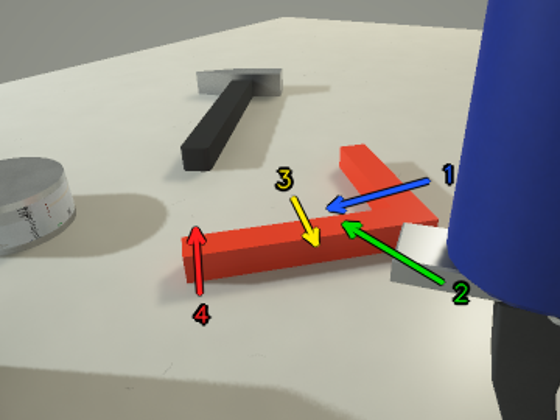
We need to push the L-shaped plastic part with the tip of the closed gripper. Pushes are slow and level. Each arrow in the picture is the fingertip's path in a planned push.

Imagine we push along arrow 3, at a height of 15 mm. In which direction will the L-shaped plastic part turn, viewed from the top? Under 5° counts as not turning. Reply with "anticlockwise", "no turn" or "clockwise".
anticlockwise

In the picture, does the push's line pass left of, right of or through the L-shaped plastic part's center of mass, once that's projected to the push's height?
Left of it

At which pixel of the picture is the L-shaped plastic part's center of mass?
(340, 214)

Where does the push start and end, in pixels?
From (293, 198) to (316, 243)
